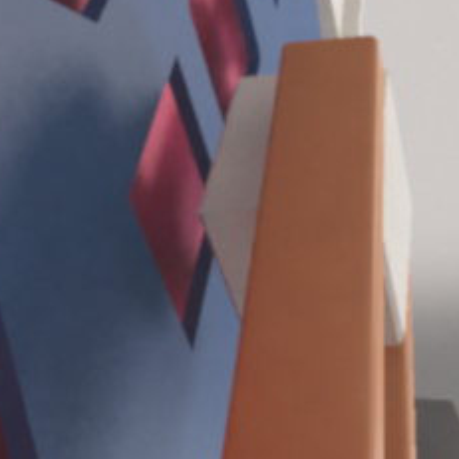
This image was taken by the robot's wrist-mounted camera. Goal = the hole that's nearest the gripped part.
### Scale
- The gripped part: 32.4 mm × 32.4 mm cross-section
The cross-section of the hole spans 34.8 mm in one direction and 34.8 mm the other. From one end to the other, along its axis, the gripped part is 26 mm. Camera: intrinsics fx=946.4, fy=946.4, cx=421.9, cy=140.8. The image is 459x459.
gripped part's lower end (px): x=241, y=213
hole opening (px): x=184, y=201
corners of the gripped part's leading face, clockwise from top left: x=235, y=85, x=275, y=214, x=247, y=344, x=197, y=212
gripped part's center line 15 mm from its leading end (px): x=330, y=207
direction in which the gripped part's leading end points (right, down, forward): [-0.99, 0.07, 0.10]
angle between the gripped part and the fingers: 87°
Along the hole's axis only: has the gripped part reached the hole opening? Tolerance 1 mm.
no
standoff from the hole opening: 9 mm
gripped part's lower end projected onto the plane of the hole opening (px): x=190, y=217
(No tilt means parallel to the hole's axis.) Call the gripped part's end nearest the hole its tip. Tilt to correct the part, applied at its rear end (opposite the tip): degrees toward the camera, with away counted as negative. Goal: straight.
-2°
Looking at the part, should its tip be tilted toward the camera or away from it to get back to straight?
toward
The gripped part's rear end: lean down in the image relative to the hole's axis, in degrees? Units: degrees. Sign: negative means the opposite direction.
+1
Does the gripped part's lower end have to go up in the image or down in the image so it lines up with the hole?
up
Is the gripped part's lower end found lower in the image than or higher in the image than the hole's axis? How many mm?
3 mm lower
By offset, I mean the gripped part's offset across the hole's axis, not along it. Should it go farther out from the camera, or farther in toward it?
Farther in toward the camera, 3 mm.
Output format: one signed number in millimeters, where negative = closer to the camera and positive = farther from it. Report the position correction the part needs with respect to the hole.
-3
